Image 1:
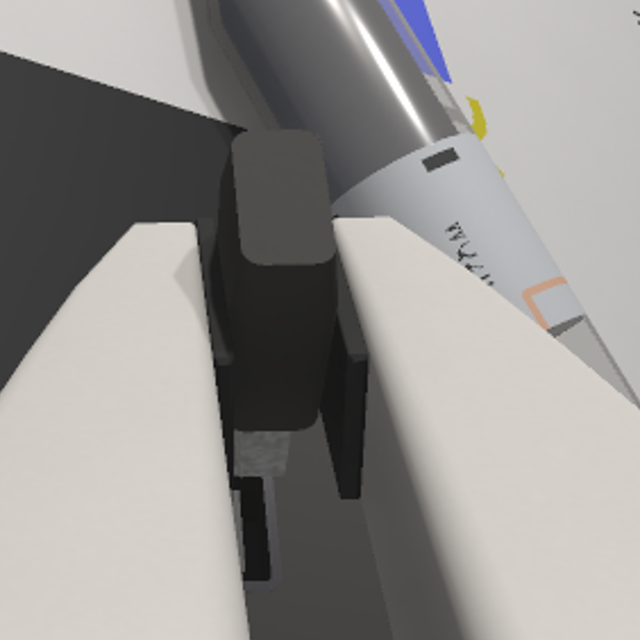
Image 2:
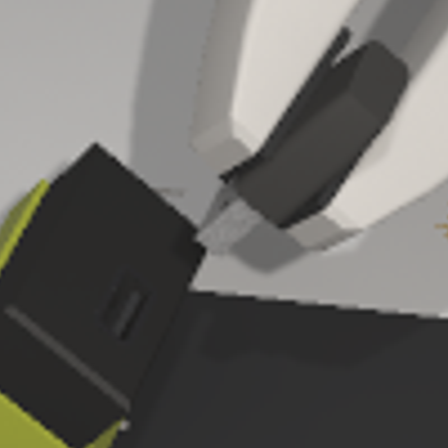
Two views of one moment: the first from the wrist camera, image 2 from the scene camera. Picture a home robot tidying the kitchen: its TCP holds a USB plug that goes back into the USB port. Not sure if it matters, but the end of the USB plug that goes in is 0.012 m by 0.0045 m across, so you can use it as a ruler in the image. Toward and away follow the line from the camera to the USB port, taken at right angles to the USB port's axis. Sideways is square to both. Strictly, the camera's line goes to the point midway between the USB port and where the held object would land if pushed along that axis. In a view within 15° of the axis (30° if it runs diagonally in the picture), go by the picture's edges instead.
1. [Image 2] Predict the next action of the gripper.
It's lined up and straight, so slide it straight in.
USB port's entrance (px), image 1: (244, 527)
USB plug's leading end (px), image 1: (256, 421)
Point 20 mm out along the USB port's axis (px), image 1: (254, 439)
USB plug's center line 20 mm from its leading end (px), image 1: (269, 309)
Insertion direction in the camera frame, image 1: [0.02, 0.64, 0.77]
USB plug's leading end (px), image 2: (218, 223)
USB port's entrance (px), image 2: (125, 305)
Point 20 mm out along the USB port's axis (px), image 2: (205, 234)
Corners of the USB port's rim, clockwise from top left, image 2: (125, 269), (151, 290), (125, 342), (99, 321)
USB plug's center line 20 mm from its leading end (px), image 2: (305, 147)
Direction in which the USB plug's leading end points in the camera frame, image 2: [-0.60, 0.41, 0.69]
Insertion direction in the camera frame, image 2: [-0.60, 0.41, 0.69]
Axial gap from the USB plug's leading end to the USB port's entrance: 23 mm
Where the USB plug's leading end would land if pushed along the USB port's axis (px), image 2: (125, 306)
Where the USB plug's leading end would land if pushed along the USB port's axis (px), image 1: (244, 525)
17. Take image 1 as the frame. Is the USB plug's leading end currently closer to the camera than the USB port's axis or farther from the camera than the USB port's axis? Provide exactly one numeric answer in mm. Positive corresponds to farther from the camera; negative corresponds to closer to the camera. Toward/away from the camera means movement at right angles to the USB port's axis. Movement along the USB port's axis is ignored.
0
